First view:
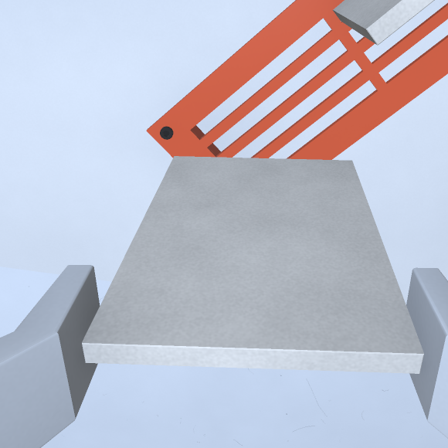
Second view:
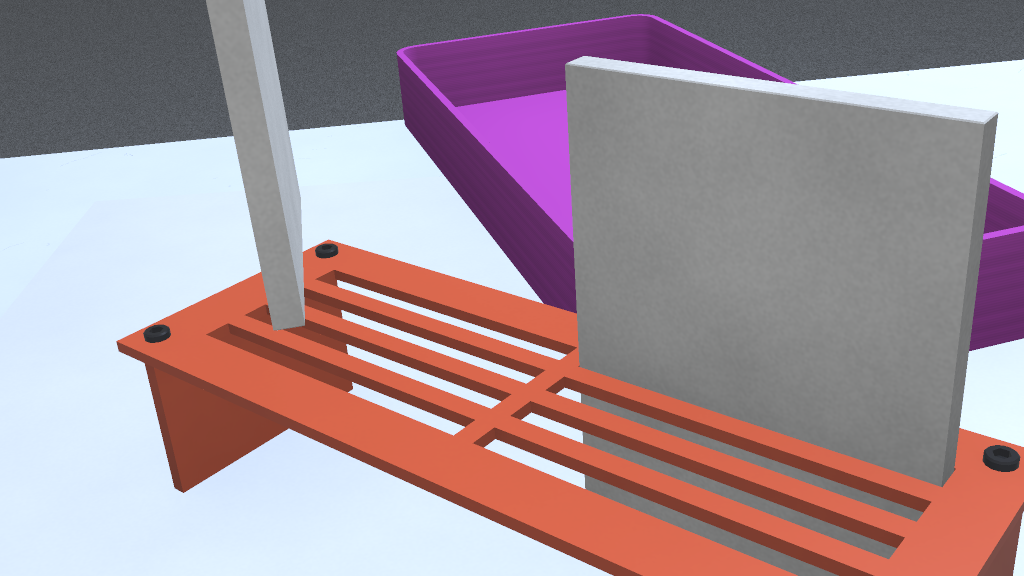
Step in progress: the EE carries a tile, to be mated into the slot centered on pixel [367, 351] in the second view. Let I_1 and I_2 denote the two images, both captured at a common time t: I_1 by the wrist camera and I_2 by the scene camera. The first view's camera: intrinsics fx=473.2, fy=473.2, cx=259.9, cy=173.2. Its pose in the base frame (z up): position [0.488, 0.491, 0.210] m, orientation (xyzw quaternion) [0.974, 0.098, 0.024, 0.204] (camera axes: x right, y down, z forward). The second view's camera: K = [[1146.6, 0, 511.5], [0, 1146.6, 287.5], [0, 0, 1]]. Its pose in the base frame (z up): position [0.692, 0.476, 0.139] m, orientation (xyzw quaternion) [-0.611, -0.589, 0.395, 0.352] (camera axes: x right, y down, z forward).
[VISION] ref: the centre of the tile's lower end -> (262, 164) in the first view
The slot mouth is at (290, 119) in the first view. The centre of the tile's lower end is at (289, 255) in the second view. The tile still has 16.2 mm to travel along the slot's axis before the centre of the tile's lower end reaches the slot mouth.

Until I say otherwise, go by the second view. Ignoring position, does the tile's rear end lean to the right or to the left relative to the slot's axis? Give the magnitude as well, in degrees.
1° left
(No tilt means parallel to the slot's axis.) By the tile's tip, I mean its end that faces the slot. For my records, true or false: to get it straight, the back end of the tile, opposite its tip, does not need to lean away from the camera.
True
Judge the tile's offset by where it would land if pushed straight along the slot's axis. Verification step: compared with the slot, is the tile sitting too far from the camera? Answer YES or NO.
YES
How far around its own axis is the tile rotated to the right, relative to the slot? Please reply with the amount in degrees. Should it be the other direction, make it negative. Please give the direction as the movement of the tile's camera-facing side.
-41
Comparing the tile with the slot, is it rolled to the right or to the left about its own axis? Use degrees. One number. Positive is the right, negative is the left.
-41
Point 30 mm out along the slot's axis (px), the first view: (296, 148)
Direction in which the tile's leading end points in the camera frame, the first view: [0.03, -0.42, 0.91]
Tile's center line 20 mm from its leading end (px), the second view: (268, 150)
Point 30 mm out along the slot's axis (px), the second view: (345, 196)
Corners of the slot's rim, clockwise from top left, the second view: (244, 315), (265, 304), (511, 394), (491, 408)
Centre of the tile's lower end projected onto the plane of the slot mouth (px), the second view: (302, 334)
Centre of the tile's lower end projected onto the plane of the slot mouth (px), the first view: (262, 148)
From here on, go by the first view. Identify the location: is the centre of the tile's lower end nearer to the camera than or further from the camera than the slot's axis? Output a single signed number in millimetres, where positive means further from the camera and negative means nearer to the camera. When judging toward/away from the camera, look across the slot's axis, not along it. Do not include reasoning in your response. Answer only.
9.9
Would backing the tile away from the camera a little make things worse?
Yes
